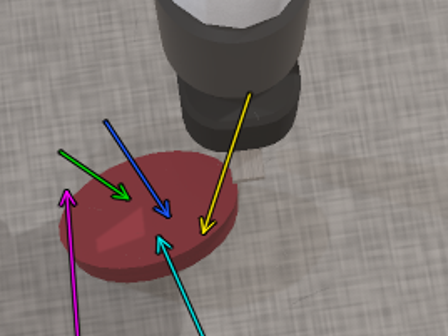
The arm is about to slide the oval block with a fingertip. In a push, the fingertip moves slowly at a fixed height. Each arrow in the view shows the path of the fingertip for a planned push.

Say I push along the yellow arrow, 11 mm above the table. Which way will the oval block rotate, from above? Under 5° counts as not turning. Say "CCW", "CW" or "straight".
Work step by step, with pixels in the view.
The push goes from [249, 93] to [203, 232].
In the view, it goes mostly down.
The center of mass is at [151, 218]. Projected to the push's height, it's at [153, 222].
The push's line passes right of the center of mass.
Pushing down, right of the center of mass, turns it clockwise.
Answer: CW
